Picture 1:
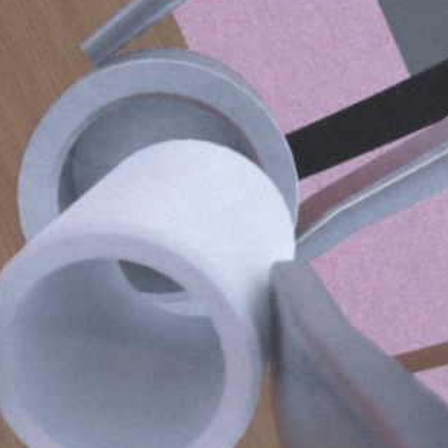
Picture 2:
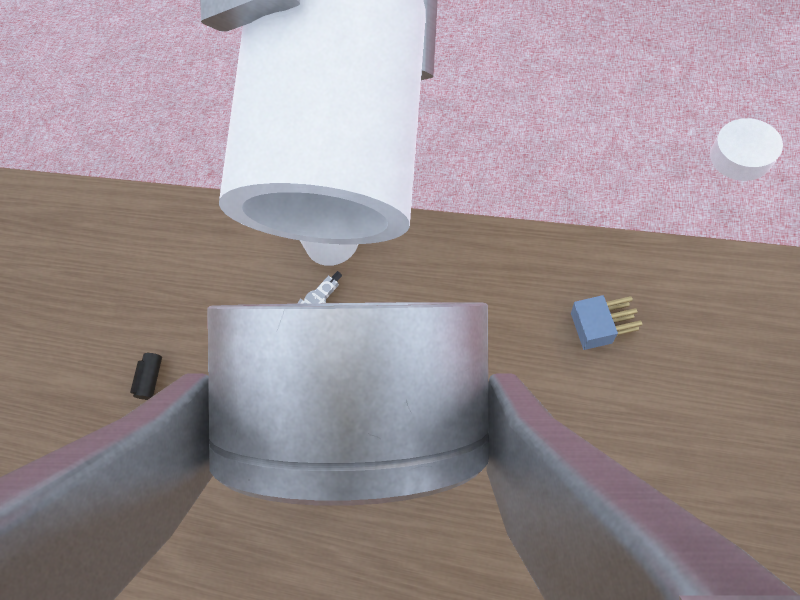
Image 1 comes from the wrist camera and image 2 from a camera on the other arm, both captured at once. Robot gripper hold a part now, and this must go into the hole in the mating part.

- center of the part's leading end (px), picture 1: (190, 241)
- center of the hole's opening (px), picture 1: (158, 200)
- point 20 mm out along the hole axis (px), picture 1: (153, 228)
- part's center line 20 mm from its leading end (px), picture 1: (165, 282)
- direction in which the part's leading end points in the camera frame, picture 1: [0.14, -0.24, 0.96]
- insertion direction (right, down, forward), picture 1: [-0.05, -0.20, 0.98]
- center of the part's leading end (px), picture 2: (316, 218)
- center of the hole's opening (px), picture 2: (350, 304)
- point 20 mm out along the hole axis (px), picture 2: (349, 208)
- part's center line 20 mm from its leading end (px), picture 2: (325, 126)
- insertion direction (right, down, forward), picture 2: [0.01, 1.00, 0.01]
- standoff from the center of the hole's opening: 18 mm
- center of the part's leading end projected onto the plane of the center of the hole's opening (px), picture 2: (317, 304)
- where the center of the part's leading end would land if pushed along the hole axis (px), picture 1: (191, 215)
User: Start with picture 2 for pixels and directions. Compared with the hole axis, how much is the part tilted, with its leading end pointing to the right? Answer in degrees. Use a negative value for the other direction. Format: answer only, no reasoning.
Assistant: -6
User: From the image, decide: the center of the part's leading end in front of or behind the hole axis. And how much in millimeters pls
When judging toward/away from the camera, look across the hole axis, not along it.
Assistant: 3 mm in front
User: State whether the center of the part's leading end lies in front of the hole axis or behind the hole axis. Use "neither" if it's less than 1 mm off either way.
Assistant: in front
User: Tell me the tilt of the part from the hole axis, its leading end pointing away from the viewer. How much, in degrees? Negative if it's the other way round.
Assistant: -10
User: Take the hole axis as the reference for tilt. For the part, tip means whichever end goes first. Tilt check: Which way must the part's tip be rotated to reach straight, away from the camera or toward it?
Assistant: The tip must be rotated 10° away from the camera.
